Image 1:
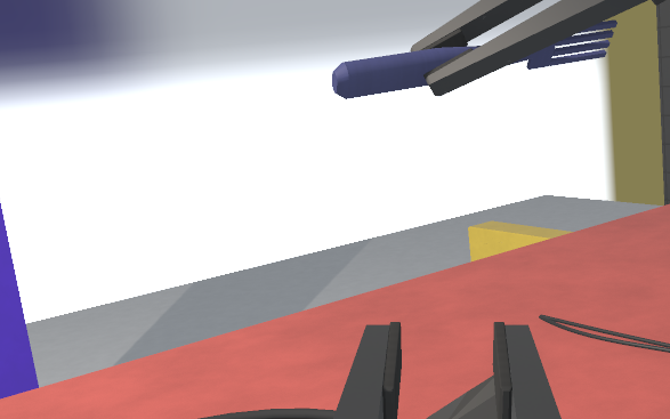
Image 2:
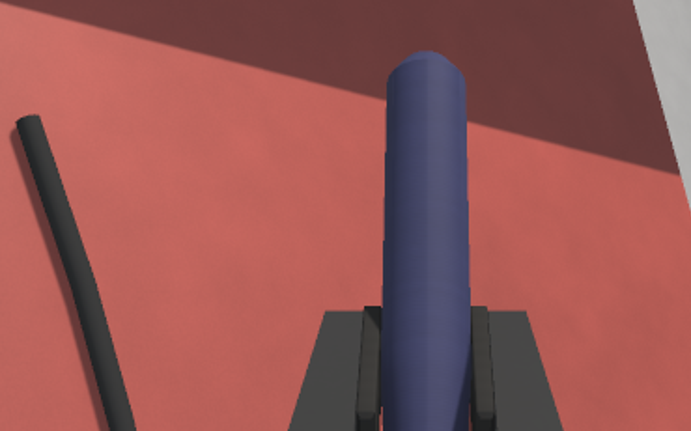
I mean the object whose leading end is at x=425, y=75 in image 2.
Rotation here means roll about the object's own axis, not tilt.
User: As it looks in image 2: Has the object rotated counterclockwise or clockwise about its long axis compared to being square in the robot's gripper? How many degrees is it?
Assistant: 1 degree clockwise
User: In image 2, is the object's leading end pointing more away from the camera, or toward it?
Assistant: Away
